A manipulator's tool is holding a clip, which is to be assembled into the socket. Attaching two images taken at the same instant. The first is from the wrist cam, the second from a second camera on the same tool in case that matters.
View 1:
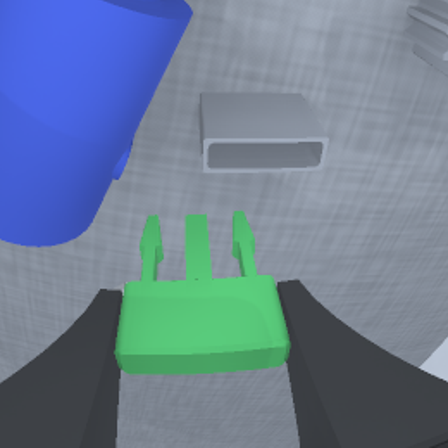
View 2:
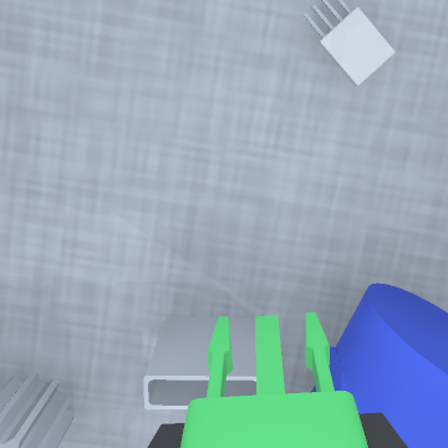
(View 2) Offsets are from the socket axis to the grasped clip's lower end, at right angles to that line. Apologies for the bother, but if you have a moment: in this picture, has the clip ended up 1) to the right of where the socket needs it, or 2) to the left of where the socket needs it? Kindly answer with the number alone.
1
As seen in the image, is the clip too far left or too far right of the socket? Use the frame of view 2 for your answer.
Too far right
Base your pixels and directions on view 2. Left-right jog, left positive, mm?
16.2 mm
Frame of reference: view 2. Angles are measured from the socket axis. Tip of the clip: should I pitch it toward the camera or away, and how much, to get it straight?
Away, 4°
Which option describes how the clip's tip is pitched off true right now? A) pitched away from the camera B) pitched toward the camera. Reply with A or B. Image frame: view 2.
B
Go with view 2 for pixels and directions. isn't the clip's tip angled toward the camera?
yes
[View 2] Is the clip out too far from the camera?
No
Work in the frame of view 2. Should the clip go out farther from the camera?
Yes
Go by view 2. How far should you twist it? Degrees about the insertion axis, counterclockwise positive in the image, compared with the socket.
-4
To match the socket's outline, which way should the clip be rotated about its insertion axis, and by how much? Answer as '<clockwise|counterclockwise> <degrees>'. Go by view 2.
clockwise 4
